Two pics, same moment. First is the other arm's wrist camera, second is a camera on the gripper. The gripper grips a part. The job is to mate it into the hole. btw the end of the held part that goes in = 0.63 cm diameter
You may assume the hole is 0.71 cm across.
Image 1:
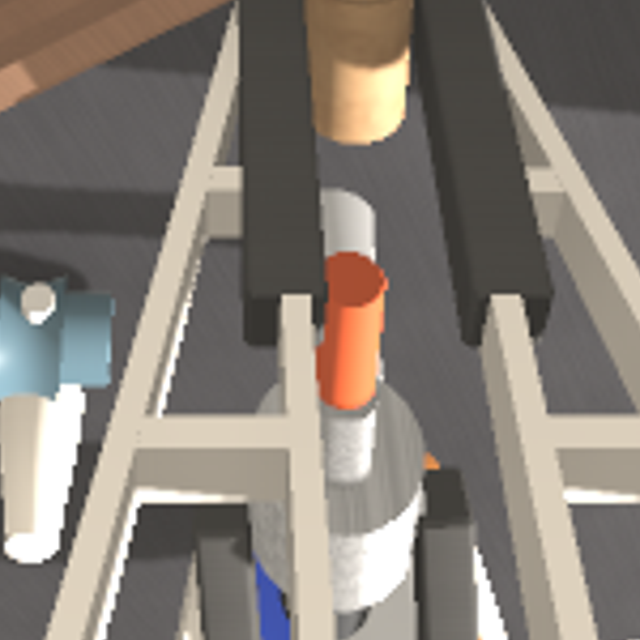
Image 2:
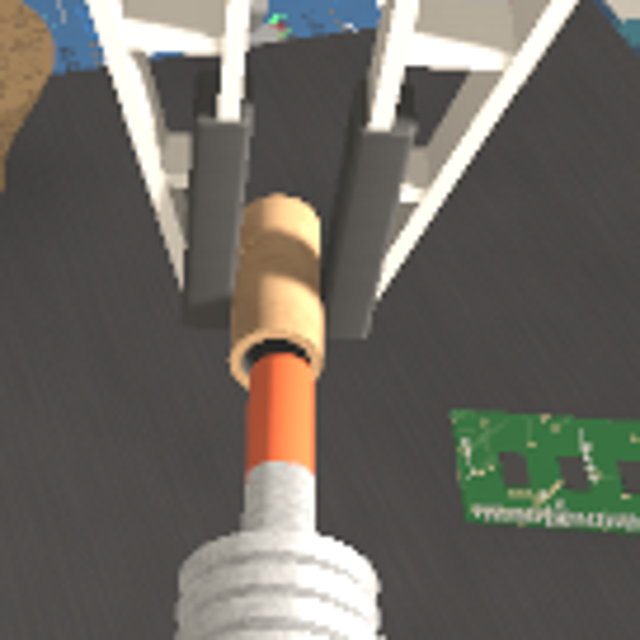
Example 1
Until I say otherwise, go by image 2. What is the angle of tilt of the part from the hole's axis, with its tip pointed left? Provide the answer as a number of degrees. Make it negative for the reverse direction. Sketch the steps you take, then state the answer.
Tip at (280, 374)
20 mm back along its center line: (278, 540)
If it were straight, that would be at (279, 531)
The difference has a component of 1.2 px left
At about 11.2 px/mm, that's 1.2 / 11.2 = 0.1 mm
Its back end leans asin(0.1 / 20) = 0° that way
So: 0
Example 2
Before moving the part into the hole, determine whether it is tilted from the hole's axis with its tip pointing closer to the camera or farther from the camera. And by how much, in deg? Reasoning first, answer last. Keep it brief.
If it were straight, the part would be seen about 45° from end-on
It's seen about 49° from end-on
Its back end leans 49 - 45 = 4° farther from the camera, so its tip points closer to the camera
So: Closer, 4°
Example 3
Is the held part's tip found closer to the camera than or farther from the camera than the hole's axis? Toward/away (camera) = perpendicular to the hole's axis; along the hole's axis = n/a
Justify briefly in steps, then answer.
Image 2: tip at (280, 374), hole at (275, 363)
Image 1: tip at (351, 278), hole at (349, 104)
Let g be the gap along the axis, d the offset away from image 2's camera, and s the offset to the right in image 2
s ≈ 0.5 mm
In image 2 it looks 1.1 mm out along the axis: 0.7 g + 0.72 d = 1.1
In image 1 it looks 15.1 mm out along the axis: 0.75 g - 0.66 d - 0.04 s = 15.1
Solving: g = 11.6 mm, d = -9.7 mm
So: Closer
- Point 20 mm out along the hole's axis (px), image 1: (339, 260)
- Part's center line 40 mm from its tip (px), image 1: (330, 533)
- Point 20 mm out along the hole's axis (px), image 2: (273, 502)
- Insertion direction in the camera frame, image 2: [0.10, -0.70, 0.71]
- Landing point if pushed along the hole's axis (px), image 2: (281, 296)
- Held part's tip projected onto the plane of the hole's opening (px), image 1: (357, 182)
